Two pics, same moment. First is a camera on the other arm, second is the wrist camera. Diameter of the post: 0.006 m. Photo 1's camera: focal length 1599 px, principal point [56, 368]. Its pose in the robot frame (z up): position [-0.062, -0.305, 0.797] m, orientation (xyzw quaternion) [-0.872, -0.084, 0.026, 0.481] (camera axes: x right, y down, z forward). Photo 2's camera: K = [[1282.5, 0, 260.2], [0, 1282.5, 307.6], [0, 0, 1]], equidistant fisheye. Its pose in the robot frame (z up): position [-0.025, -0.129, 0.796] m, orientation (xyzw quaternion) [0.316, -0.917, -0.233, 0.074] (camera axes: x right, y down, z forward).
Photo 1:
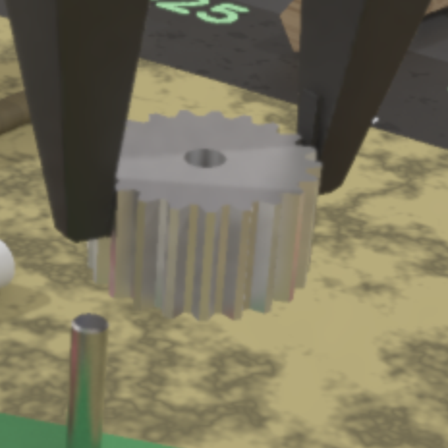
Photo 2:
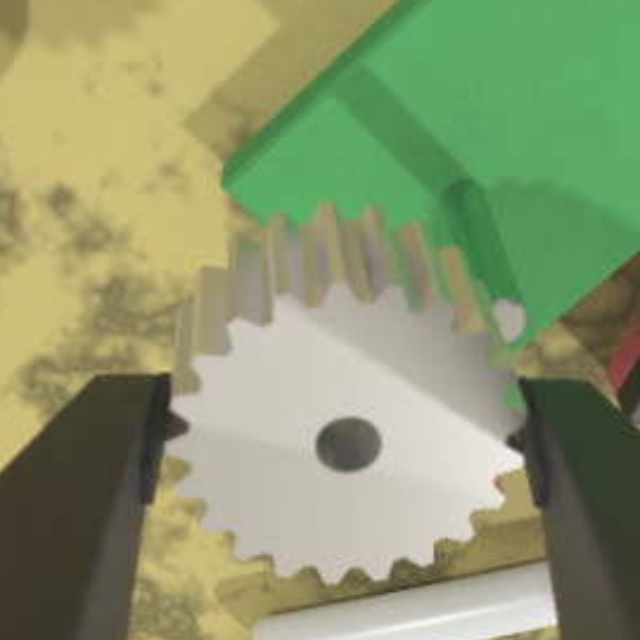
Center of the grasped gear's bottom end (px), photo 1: [197, 263]
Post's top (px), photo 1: [90, 321]
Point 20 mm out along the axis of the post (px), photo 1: [96, 207]
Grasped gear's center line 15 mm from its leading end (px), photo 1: [203, 179]
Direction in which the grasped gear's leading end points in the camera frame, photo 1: [-0.01, 0.83, 0.55]
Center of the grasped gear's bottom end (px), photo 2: [335, 349]
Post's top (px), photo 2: [503, 323]
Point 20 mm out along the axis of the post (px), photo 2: [532, 418]
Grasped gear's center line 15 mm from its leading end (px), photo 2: [345, 424]
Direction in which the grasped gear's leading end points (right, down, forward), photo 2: [-0.02, -0.47, 0.88]
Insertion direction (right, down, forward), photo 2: [0.01, -0.47, 0.88]
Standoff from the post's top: 5.9 mm
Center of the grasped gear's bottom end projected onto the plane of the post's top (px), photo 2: [333, 323]
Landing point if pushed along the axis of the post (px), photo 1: [194, 295]
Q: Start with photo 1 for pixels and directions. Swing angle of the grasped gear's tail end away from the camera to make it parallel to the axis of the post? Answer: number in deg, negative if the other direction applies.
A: 1
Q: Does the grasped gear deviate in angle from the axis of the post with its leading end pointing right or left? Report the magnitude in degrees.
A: Right, 1°
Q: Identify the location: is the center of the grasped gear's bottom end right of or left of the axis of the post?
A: Right
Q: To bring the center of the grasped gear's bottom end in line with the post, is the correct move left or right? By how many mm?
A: Left, 16.5 mm
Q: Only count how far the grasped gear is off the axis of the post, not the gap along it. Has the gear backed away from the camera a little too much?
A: Yes
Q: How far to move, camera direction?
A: 10.8 mm toward the camera.
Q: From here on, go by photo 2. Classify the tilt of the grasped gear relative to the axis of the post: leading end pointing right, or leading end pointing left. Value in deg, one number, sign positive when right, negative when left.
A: -2
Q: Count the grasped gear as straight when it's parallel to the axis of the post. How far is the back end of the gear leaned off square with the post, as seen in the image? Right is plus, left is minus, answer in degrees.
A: 2°
